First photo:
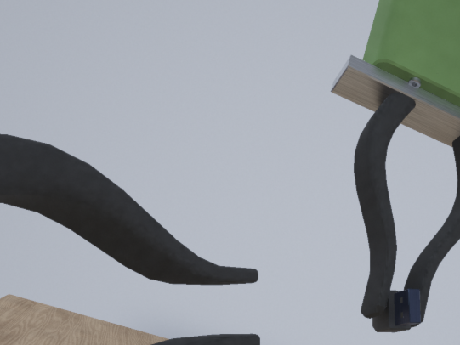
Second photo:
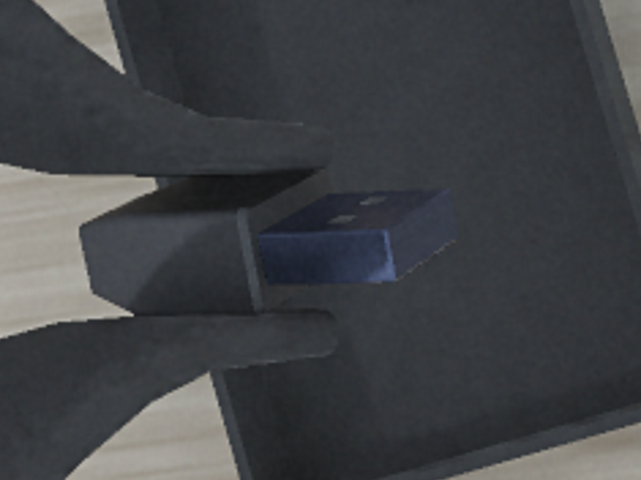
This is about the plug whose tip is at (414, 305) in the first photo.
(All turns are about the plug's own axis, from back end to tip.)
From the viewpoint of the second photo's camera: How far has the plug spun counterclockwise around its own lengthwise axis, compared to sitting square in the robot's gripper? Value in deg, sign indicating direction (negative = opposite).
16
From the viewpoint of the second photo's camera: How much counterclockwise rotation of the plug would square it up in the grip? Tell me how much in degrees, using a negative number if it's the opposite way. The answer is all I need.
-16
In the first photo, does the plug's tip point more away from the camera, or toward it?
toward
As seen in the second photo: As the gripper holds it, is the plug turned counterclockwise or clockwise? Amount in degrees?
counterclockwise, 16°
